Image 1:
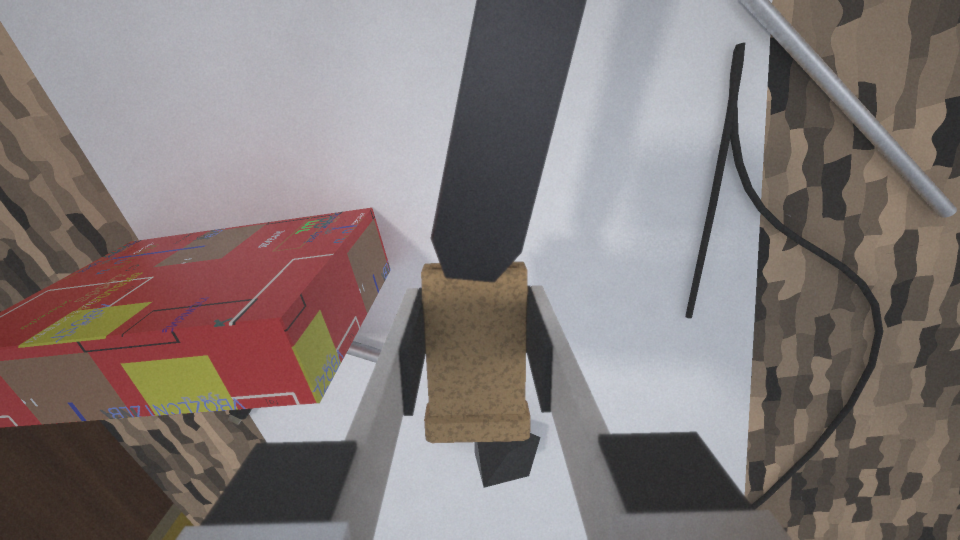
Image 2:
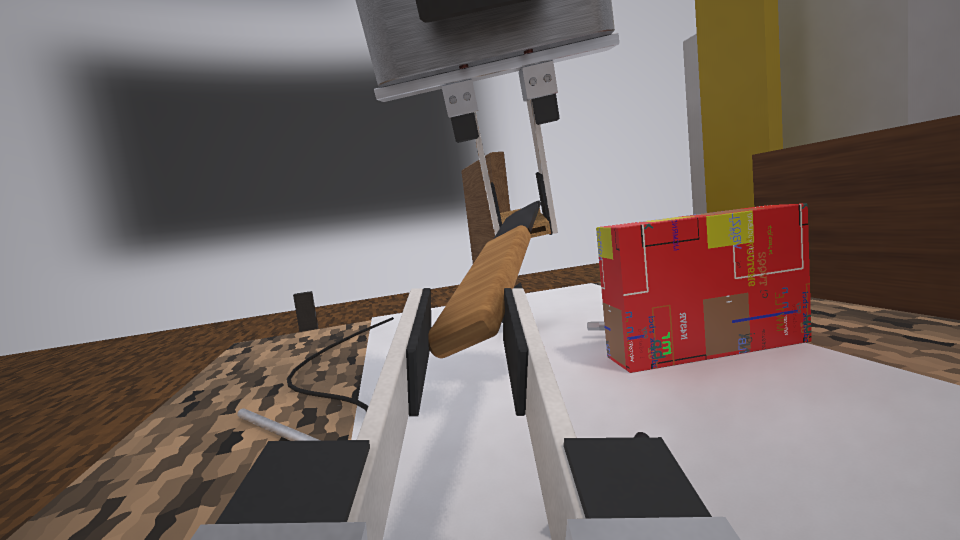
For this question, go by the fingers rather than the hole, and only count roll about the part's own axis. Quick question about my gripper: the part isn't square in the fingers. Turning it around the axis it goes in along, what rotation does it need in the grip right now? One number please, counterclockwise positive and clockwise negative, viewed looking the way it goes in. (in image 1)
-31.5°
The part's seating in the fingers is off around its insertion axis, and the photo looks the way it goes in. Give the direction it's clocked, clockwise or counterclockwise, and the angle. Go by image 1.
counterclockwise, 31.5°
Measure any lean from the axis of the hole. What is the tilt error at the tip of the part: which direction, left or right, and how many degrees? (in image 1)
Left, 13.4°
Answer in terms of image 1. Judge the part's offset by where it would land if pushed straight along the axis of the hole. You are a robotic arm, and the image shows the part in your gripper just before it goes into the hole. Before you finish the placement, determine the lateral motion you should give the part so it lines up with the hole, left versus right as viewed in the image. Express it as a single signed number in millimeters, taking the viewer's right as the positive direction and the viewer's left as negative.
+1.1 mm
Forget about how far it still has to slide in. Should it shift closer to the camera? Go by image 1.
No
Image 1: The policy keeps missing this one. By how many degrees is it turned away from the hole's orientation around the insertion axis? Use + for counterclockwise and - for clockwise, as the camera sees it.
18.5°
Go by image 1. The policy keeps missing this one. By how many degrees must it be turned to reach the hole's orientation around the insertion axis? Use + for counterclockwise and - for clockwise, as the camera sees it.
-18.5°
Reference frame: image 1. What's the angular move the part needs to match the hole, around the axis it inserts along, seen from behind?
18.5 degrees clockwise
